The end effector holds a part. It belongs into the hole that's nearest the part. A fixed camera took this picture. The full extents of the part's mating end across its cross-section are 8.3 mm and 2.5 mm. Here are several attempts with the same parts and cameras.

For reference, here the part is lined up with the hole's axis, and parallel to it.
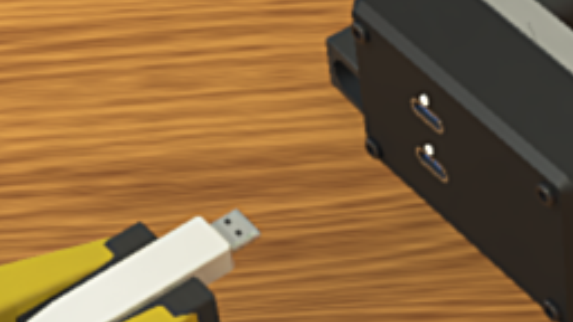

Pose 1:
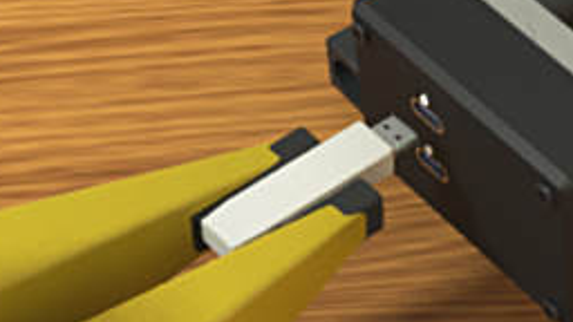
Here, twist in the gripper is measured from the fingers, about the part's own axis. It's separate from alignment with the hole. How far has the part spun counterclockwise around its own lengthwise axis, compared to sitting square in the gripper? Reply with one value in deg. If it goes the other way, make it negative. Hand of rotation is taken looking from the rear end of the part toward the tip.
0
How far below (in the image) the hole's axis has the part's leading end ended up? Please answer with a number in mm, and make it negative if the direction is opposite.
0.0
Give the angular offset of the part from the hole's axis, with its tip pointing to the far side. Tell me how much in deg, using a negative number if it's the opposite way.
3
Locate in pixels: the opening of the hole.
[427, 115]
